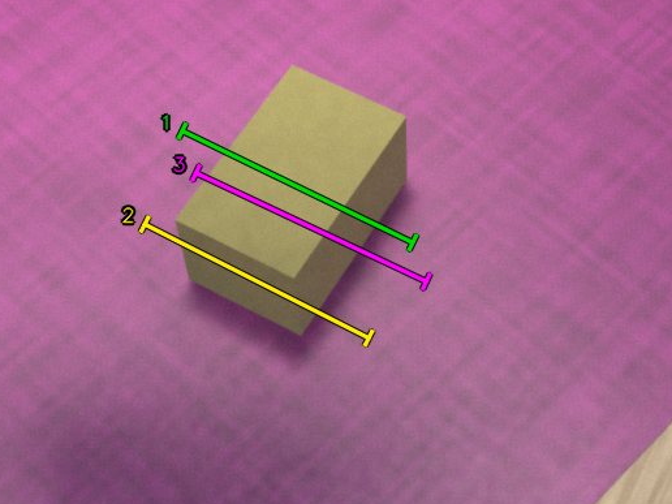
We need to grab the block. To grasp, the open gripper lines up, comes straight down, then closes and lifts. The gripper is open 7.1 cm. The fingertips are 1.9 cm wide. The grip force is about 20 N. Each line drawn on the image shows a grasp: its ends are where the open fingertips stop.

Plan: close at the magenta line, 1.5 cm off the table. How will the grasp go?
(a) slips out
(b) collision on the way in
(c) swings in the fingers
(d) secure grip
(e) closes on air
d
